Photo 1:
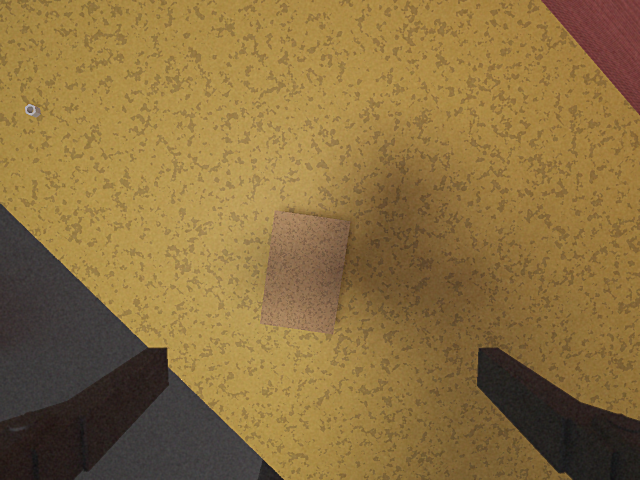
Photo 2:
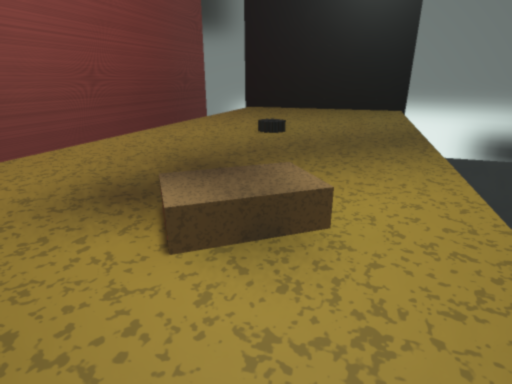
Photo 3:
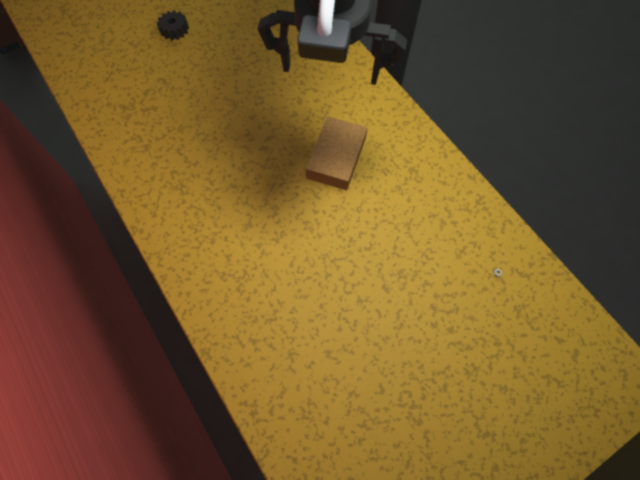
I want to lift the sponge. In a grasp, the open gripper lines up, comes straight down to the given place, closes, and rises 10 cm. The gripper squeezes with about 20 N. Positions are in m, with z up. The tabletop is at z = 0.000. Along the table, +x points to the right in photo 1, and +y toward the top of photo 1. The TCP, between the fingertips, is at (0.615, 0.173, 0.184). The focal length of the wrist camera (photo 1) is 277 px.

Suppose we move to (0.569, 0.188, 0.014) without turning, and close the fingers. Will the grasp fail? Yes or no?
Yes

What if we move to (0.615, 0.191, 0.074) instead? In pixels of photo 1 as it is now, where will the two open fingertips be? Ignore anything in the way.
(250, 263) and (393, 263)

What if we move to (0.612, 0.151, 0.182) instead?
(166, 424) and (462, 425)
